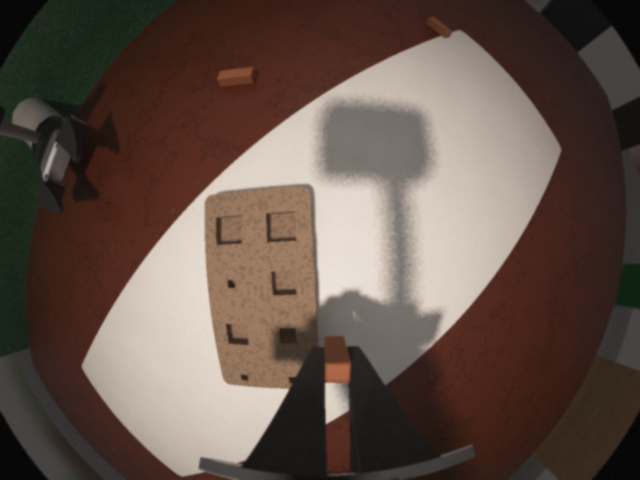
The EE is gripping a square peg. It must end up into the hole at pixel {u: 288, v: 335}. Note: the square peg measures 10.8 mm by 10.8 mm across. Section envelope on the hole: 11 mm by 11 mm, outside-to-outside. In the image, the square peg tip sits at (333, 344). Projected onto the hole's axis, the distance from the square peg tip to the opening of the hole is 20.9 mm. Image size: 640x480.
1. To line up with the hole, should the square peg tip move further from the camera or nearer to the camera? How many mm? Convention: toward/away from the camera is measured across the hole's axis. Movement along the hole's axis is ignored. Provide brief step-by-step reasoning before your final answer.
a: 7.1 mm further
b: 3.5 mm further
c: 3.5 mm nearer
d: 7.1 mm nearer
Leading end at (333, 344), hole at (288, 335)
Gap along the axis ≈ 20.9 mm
Pushed straight in, it lands at (331, 331)
Its miss has a component of 9.8 px nearer to the camera
Scale that way ≈ 1.39 px/mm
Offset = 9.8 / 1.39 = 7.1 mm
=> a

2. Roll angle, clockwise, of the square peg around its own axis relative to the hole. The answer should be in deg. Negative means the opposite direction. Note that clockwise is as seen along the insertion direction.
3

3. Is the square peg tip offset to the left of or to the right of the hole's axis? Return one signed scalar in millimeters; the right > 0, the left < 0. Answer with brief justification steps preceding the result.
Leading end at (333, 344), hole at (288, 335)
Gap along the axis ≈ 20.9 mm
Pushed straight in, it lands at (331, 331)
Its miss has a component of 43.1 px to the right
Scale that way ≈ 1.54 px/mm
Offset = 43.1 / 1.54 = 28.0 mm
=> 28.0

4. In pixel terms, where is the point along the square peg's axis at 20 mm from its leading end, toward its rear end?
(336, 361)

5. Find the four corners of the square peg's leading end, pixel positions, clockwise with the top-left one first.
(325, 336), (342, 336), (341, 351), (325, 351)

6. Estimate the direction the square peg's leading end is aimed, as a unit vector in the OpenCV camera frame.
[0.00, 0.03, 1.00]

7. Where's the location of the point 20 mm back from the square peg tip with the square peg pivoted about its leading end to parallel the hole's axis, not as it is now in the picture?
(336, 361)
